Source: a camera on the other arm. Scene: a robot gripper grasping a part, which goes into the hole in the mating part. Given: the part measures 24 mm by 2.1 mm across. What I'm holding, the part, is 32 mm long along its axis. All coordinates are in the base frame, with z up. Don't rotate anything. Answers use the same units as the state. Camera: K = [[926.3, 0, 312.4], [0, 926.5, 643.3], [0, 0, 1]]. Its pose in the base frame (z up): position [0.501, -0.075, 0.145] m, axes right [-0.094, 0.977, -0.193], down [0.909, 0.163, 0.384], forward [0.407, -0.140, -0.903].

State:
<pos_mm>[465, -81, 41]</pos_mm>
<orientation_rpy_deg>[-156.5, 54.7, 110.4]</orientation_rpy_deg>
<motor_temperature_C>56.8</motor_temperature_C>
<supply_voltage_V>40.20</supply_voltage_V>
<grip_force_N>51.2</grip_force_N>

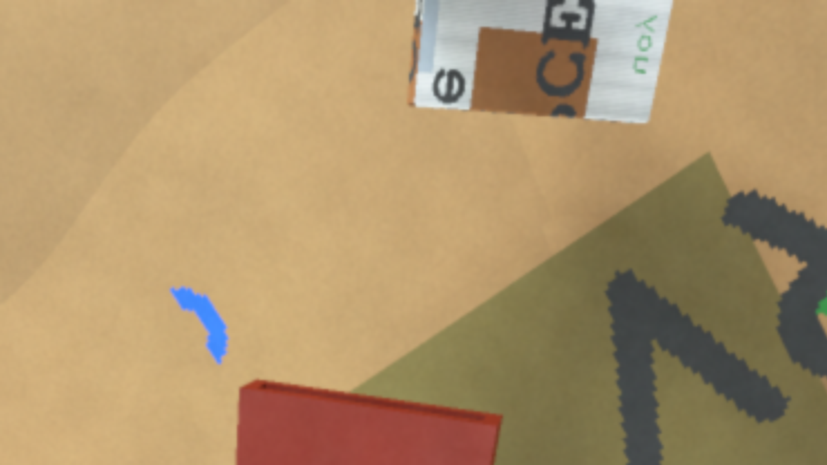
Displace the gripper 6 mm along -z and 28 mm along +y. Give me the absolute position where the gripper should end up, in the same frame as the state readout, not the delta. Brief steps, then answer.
Now at [465, -81, 41]
Move by [0, 28, -6]
x: 465 + 0 = 465
y: -81 + 28 = -53
z: 41 - 6 = 35
Final answer: [465, -53, 35]

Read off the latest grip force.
51.2 N

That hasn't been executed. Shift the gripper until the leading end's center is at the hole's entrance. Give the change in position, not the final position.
[28, -12, 2]
